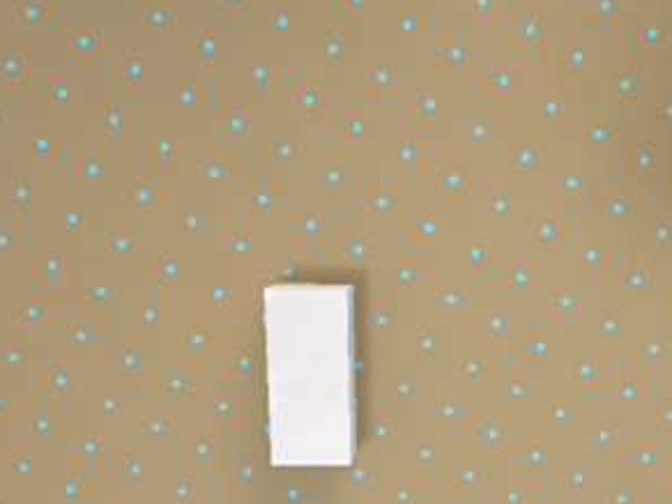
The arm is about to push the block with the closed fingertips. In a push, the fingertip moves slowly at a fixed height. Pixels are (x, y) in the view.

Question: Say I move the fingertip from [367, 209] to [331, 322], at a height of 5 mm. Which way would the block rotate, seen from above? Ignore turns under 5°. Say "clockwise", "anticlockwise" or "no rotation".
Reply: no rotation
